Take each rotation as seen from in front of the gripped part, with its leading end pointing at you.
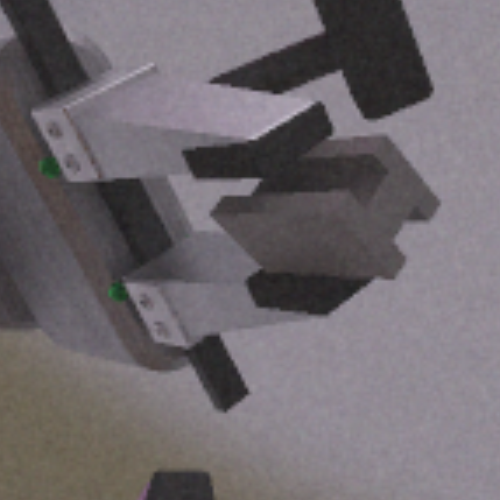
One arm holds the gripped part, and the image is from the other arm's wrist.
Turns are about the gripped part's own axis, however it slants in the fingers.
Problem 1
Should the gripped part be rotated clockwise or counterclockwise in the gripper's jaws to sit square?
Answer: Clockwise
